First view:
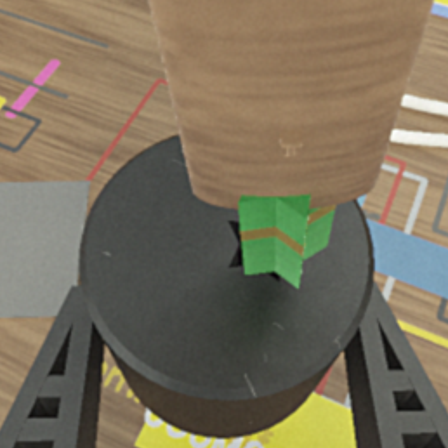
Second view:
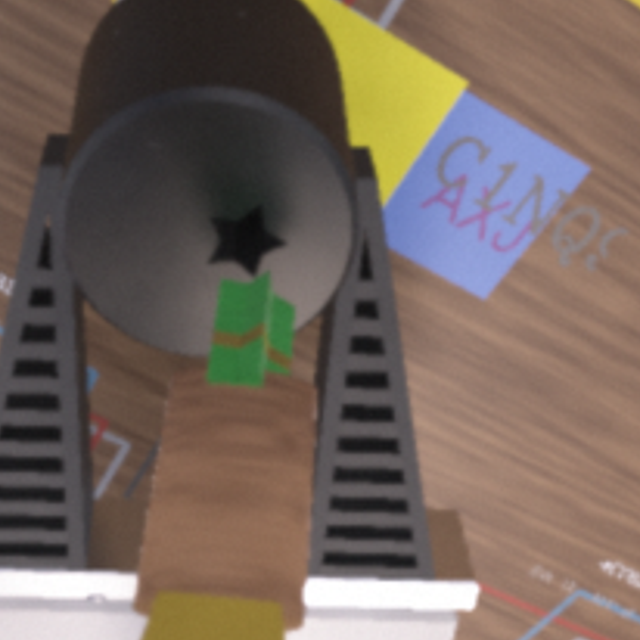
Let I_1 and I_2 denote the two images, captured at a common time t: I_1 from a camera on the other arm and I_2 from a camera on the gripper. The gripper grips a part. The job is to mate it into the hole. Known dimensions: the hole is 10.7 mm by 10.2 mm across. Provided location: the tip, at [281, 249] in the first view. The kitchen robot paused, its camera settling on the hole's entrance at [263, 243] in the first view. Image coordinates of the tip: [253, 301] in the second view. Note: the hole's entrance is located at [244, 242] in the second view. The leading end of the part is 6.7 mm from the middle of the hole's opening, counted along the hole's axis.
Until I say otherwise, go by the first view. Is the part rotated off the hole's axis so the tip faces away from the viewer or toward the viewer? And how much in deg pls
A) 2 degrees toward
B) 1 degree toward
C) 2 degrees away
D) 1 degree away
C

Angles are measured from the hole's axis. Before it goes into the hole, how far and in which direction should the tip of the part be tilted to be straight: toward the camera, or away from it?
2° toward the camera

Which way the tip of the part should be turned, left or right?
It should be turned to the left.

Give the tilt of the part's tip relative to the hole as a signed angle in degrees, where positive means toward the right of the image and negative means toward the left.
+4°

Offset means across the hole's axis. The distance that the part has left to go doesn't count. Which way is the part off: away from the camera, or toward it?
toward

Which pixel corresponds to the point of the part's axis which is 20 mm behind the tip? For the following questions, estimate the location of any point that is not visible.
[285, 160]

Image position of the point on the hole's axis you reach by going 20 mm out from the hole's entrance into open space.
[278, 159]

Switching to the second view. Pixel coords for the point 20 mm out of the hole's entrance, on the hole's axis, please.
[246, 344]

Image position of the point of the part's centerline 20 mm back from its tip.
[241, 412]

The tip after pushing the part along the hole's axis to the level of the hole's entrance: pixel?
[252, 268]

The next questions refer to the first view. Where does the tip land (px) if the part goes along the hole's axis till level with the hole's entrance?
[275, 271]
